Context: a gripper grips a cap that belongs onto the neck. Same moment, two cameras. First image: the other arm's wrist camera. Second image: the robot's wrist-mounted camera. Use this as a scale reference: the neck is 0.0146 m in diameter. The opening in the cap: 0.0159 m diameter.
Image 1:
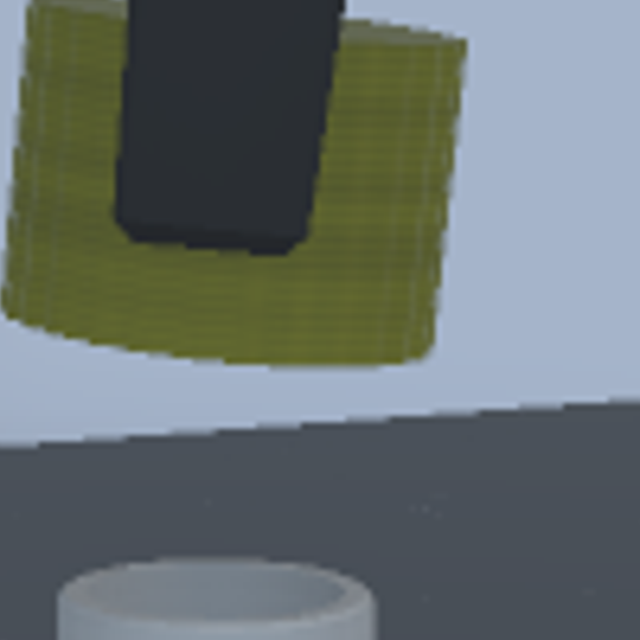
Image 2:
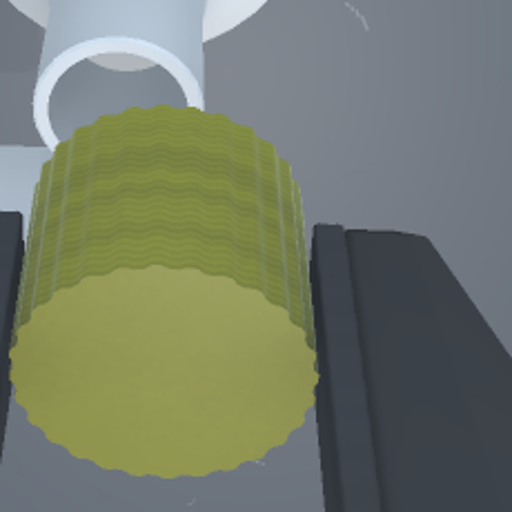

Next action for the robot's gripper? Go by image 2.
Swing the cap's back end 5° to the near side, pivoting on its leading end. Shift the cap 4 mm left. Then slide it straight on.
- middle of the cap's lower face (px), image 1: [216, 329]
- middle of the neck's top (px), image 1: [216, 590]
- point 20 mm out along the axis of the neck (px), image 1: [218, 161]
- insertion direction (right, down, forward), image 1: [-0.01, 0.99, 0.16]
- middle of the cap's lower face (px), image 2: [167, 209]
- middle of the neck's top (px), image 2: [118, 112]
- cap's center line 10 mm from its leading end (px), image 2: [164, 318]
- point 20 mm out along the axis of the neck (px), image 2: [103, 287]
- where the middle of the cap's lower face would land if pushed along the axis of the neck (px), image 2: [169, 114]
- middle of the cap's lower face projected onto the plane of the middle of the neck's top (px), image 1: [214, 570]
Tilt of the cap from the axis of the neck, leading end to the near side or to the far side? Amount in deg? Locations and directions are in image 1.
0°
